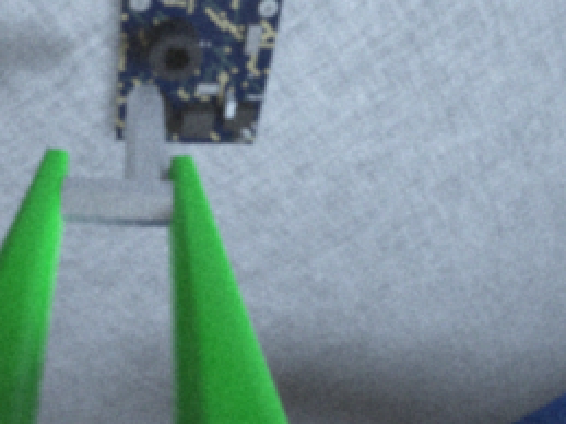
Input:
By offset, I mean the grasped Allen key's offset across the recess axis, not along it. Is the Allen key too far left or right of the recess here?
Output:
left

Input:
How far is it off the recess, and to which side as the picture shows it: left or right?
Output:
9.6 mm to the left

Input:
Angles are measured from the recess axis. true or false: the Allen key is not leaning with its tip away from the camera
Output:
false

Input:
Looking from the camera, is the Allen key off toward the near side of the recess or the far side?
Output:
Near side

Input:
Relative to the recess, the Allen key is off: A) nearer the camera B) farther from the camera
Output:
A

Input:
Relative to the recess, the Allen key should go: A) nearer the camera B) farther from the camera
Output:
B
